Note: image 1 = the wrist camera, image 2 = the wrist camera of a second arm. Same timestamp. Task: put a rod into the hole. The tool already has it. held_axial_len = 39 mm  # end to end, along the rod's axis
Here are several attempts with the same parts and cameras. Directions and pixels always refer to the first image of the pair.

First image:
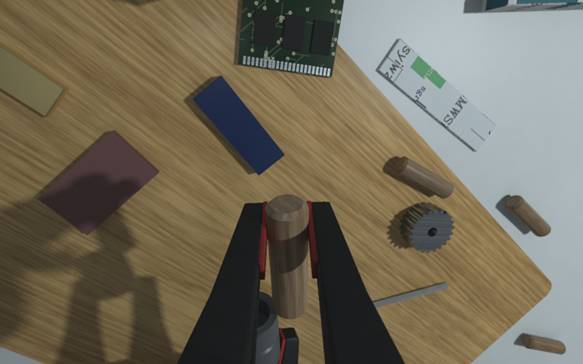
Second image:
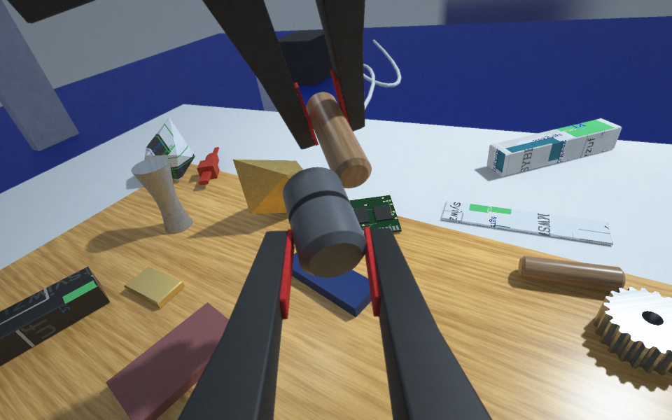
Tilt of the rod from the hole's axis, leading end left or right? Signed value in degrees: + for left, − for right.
0
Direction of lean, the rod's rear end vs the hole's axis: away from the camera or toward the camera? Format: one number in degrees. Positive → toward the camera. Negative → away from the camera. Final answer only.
0
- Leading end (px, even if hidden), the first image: x=290, y=306

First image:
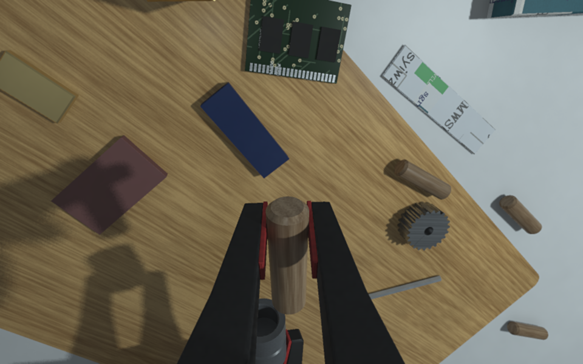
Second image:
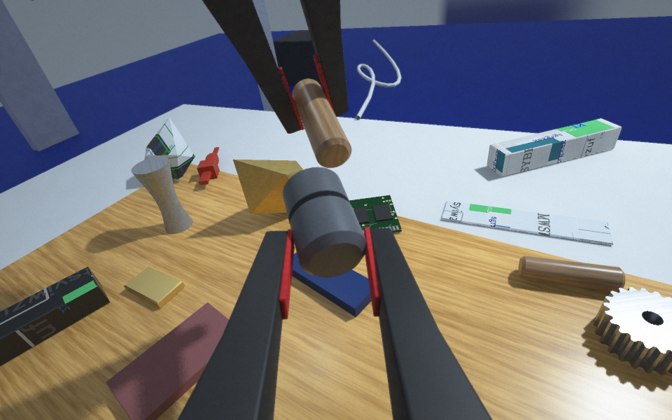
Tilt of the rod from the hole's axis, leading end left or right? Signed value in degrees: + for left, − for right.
0
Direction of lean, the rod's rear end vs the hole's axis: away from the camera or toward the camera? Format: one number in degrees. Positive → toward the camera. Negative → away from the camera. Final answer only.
0
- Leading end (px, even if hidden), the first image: x=288, y=301

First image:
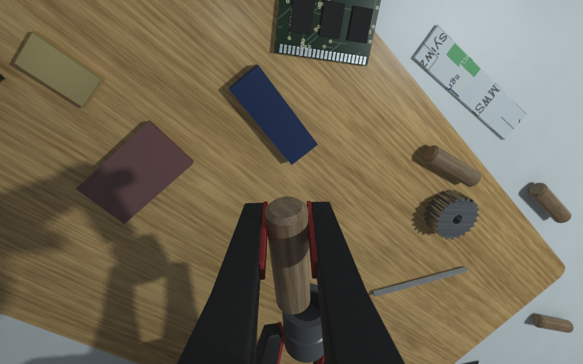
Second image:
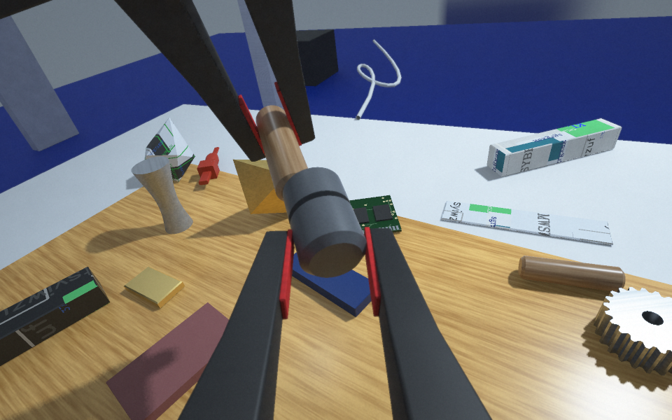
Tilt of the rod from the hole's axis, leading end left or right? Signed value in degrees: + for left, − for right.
-2
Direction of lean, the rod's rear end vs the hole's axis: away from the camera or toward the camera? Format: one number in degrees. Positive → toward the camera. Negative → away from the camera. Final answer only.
0
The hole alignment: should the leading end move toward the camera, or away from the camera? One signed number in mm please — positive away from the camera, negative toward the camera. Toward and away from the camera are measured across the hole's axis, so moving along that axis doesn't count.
+0.4
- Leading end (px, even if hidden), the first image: x=293, y=301
